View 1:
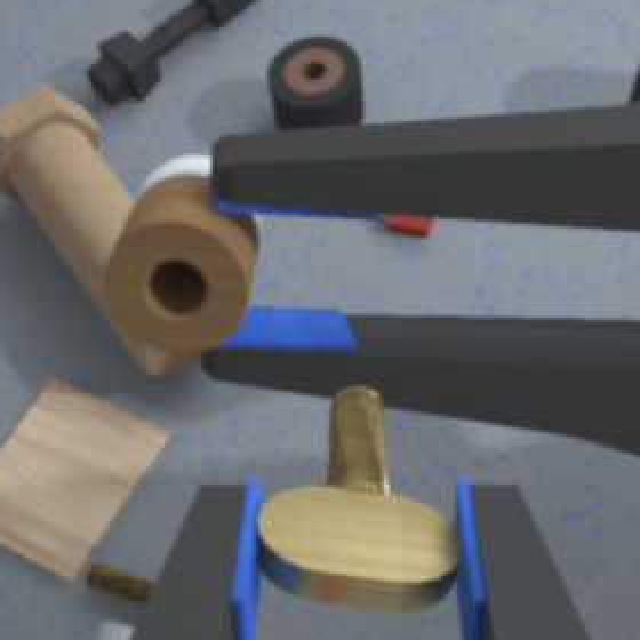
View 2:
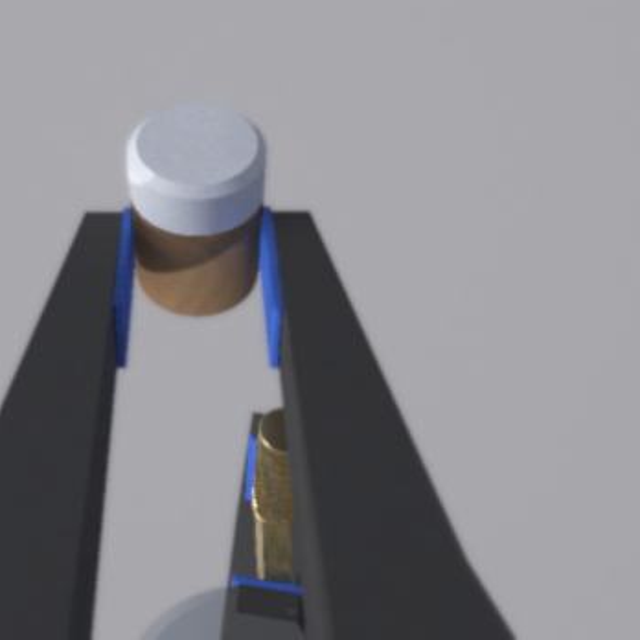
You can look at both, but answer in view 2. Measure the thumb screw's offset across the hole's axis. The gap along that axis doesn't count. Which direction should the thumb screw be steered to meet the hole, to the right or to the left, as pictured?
It should be steered to the left.
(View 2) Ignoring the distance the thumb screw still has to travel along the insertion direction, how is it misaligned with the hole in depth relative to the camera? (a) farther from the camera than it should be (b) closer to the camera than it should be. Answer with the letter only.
b
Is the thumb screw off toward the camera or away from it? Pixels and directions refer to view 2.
toward
